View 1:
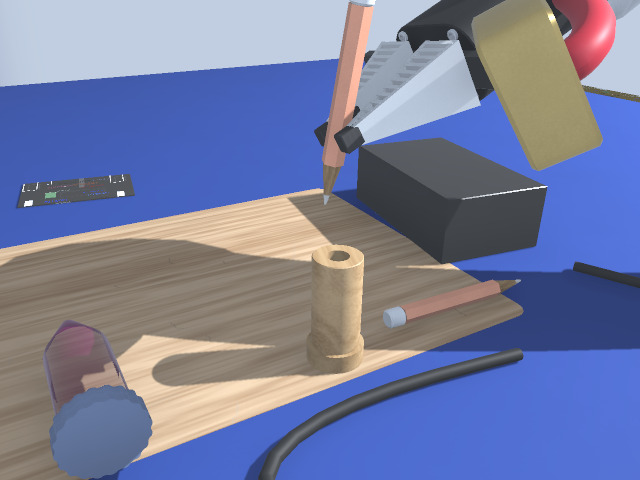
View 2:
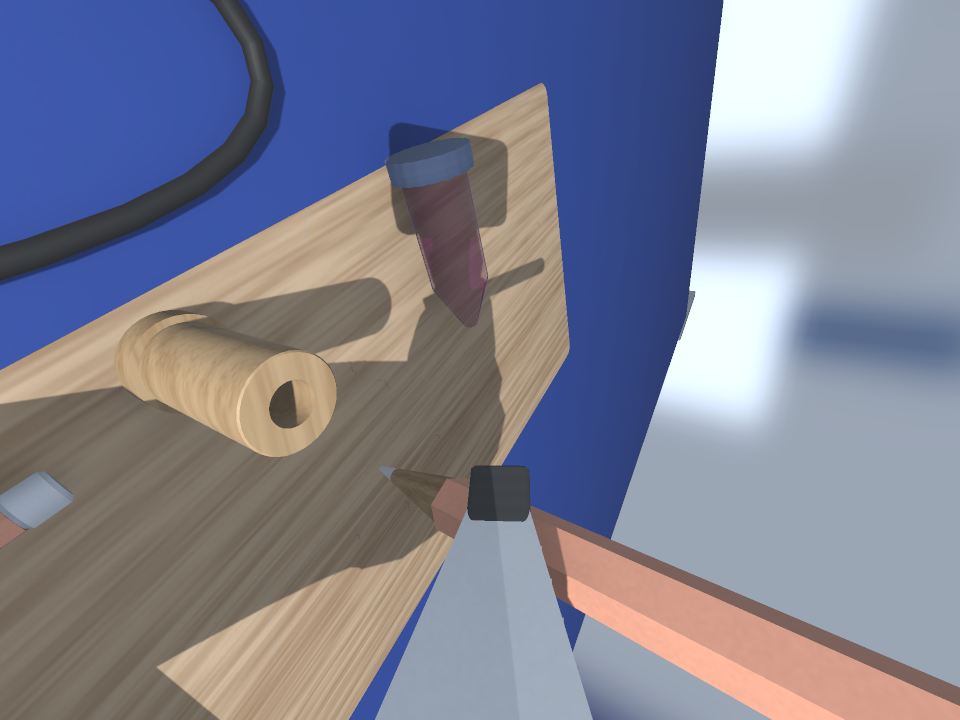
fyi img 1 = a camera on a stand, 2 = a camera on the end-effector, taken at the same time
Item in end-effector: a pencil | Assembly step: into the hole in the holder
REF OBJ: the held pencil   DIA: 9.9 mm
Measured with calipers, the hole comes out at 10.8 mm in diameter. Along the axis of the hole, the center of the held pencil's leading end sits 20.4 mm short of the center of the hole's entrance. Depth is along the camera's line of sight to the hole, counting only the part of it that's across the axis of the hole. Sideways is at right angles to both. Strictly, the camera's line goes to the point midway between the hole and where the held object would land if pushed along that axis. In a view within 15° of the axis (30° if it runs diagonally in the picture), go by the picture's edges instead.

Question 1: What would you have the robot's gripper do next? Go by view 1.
Swing the pencil's back end 8 degrees left and 4 degrees away from the camera, pivoting on its leading end. Shift the pencil 0.0063 m right and 0.0102 m towards the camera. Then push it straight in.
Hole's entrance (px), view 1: (337, 255)
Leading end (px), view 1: (325, 204)
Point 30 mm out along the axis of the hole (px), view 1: (339, 192)
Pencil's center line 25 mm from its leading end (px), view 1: (334, 152)
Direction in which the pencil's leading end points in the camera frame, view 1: [-0.16, 0.86, 0.49]
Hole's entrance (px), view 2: (293, 404)
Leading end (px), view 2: (381, 468)
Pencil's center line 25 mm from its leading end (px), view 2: (471, 512)
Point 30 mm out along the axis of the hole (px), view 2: (396, 444)
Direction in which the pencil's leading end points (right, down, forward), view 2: [-0.76, -0.13, 0.64]
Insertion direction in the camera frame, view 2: [-0.84, -0.18, 0.51]
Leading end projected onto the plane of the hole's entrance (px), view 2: (318, 440)
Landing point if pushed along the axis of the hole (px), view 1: (324, 245)
